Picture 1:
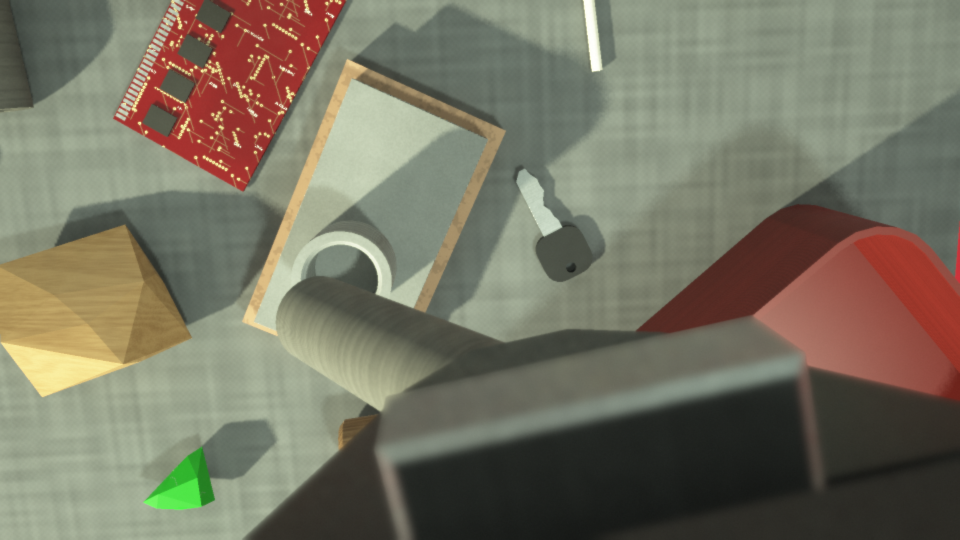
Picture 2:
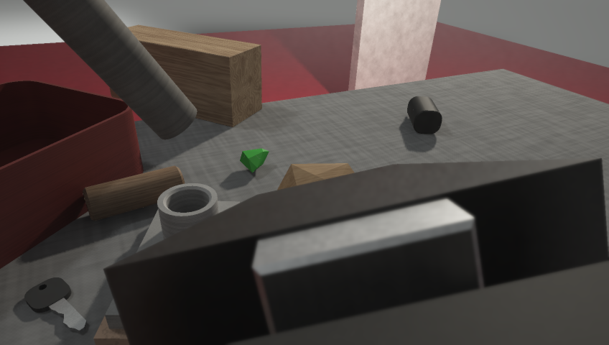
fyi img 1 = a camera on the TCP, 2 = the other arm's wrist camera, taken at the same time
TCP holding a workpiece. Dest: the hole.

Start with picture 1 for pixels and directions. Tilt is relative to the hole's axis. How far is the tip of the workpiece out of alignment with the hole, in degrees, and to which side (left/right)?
32 degrees, left
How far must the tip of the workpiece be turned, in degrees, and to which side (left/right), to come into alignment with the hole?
32 degrees, right
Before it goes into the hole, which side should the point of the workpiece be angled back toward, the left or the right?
It should be angled back toward the right.
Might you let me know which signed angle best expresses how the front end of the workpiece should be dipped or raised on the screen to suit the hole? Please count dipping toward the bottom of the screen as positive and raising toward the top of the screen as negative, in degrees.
-2°
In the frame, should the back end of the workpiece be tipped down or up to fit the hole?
down
